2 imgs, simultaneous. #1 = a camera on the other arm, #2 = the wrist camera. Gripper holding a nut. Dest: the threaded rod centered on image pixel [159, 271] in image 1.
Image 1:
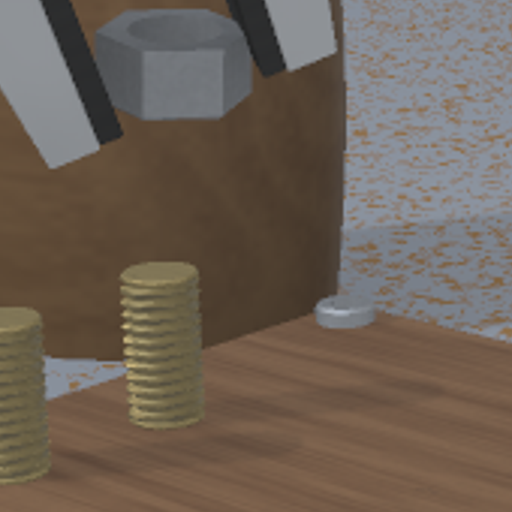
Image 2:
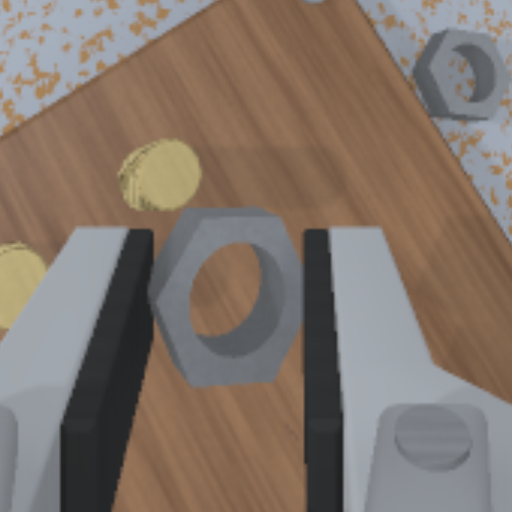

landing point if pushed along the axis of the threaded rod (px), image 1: (183, 296)
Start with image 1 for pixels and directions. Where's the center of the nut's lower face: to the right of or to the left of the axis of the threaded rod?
right
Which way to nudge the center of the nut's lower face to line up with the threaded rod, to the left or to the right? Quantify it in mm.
2.2 mm left
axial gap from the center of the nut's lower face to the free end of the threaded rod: 19.6 mm
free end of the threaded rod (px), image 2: (170, 174)
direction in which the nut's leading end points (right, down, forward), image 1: [-0.06, 0.94, 0.33]
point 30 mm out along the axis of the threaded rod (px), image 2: (236, 161)
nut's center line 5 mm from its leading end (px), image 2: (231, 293)
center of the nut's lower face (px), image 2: (216, 281)
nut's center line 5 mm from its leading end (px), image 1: (174, 47)
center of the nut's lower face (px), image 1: (173, 97)
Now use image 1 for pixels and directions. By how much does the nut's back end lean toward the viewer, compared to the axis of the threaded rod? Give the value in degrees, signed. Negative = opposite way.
7
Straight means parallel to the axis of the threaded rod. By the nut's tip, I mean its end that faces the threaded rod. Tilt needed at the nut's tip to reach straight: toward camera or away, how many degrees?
Toward, 7°
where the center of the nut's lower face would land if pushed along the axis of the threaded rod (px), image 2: (174, 270)
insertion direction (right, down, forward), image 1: [0.02, 0.98, 0.21]
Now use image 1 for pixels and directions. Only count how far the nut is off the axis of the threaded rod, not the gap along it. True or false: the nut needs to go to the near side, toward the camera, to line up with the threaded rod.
False
